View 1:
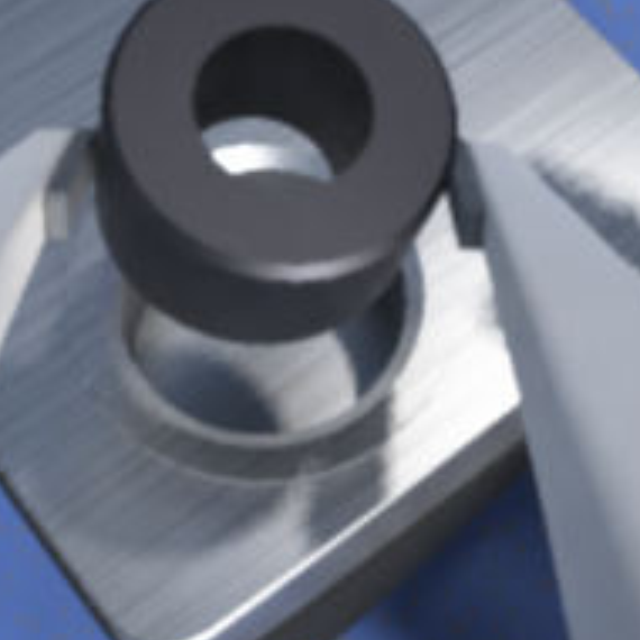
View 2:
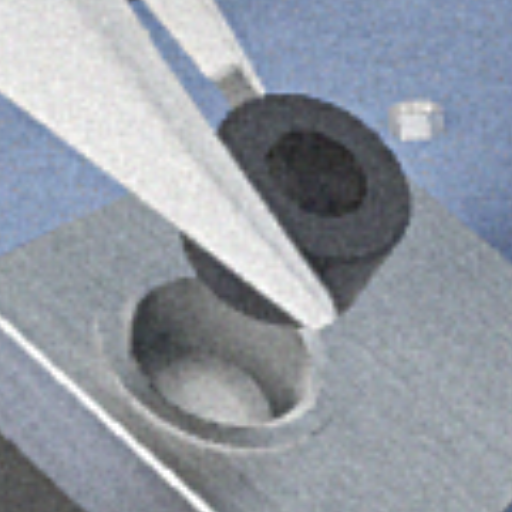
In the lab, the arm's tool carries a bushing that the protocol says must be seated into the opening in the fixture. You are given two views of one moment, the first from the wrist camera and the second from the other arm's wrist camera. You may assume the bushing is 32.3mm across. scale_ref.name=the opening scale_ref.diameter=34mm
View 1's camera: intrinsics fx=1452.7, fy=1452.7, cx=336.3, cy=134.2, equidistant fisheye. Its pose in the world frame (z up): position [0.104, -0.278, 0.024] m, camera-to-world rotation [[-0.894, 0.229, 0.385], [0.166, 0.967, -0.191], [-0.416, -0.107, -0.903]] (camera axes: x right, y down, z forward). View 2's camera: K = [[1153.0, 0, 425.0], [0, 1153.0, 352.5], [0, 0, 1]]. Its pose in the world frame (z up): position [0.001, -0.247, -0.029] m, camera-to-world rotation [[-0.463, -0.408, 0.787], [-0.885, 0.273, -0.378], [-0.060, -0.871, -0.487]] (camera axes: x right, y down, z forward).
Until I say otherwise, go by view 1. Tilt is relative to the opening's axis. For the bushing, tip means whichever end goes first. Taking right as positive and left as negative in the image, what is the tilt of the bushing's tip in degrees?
-9°
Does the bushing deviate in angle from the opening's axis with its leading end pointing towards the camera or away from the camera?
away
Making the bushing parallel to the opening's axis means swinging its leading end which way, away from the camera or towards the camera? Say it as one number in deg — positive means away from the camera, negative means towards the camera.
-3
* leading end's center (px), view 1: (255,190)
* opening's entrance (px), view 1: (261,289)
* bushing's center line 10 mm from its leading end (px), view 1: (269,147)
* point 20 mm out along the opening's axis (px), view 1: (258,214)
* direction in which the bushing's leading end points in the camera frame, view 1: [-0.18, 0.44, 0.88]
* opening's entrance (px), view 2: (227,341)
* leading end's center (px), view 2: (276,242)
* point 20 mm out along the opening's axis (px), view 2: (265,267)
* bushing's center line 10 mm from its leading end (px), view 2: (297,206)
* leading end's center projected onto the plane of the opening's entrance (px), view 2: (225,340)
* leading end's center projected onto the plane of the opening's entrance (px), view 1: (260,292)
